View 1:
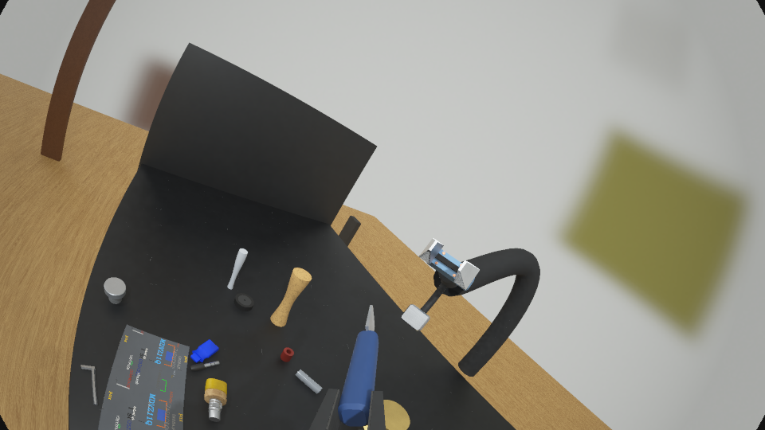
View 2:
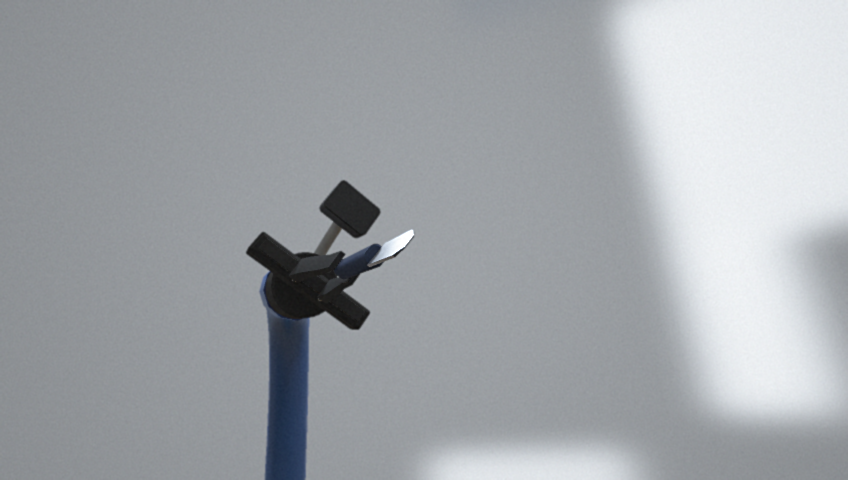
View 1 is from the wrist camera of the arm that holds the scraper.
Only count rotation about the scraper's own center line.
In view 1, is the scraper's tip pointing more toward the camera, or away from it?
away
